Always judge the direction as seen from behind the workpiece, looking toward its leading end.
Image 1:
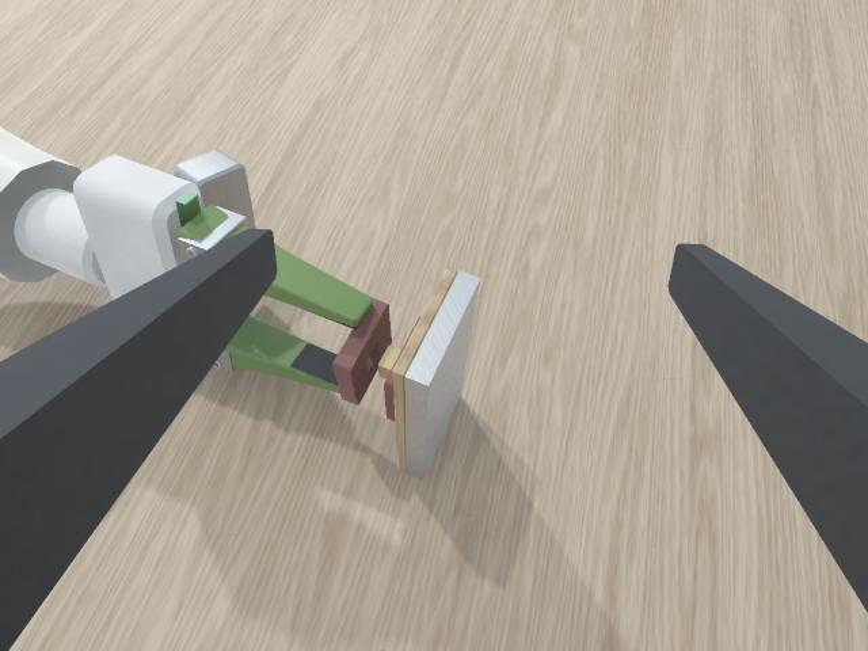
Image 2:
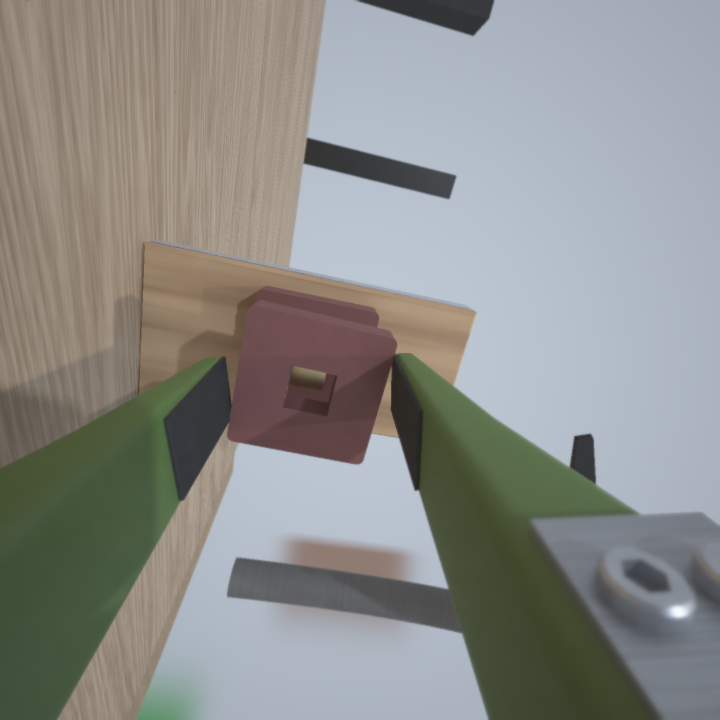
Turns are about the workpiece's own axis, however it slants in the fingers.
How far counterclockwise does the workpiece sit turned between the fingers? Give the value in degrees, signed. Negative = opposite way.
-15
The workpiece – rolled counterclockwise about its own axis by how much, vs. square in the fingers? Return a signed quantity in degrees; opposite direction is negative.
-15
